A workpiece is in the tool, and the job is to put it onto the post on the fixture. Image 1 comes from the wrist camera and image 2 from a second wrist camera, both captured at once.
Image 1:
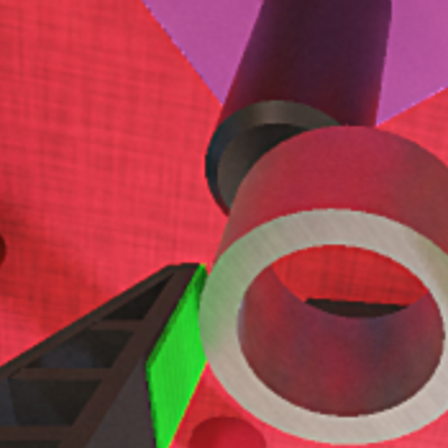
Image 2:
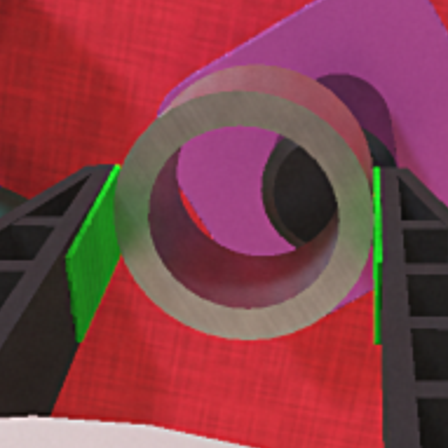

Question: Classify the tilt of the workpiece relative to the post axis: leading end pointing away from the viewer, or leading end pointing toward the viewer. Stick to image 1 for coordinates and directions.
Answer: Away

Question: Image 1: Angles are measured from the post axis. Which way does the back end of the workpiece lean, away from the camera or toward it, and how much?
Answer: Toward the camera, 2 degrees.
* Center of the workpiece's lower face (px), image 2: (260, 177)
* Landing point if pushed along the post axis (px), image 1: (360, 210)
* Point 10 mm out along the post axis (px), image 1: (273, 224)
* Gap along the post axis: 7.4 mm
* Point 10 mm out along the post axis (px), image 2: (328, 209)
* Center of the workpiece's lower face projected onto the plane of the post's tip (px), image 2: (265, 166)
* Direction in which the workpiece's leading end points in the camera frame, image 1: [-0.01, -0.59, 0.81]
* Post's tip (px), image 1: (284, 183)
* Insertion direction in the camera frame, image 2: [-0.02, -0.29, 0.96]

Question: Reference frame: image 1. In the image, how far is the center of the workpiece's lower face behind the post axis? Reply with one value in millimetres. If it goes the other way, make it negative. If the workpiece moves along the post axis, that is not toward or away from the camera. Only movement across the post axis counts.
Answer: 1.4
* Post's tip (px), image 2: (330, 193)
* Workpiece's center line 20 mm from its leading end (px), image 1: (341, 332)
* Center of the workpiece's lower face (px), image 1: (356, 241)
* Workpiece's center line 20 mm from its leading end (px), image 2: (244, 218)
